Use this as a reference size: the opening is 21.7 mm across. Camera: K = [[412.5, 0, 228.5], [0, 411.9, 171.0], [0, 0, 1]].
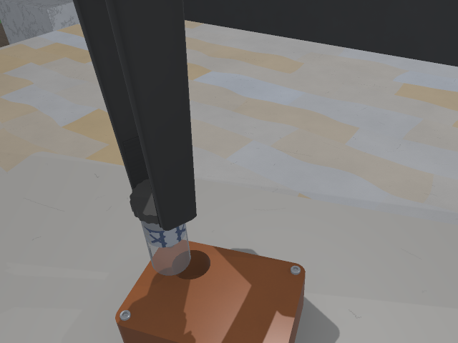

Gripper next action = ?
Tilt the grasped tube's rear end 6° farther from the camera, pivoting on its leading end. Move the grasped tube 10 mm right and 4 mm farther from the camera. Then slide it straight in.
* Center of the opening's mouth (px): (191, 264)
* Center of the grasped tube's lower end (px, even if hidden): (171, 260)
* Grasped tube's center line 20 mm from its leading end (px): (166, 235)
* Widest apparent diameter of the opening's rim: 39 px
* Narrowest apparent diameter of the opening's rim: 29 px
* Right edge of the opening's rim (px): (210, 260)
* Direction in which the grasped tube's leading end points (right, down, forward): [0.03, 0.75, 0.66]
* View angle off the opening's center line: 43°

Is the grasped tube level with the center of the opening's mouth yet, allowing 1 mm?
No
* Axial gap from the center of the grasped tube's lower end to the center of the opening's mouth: 10 mm
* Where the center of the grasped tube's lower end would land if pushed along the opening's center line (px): (174, 273)
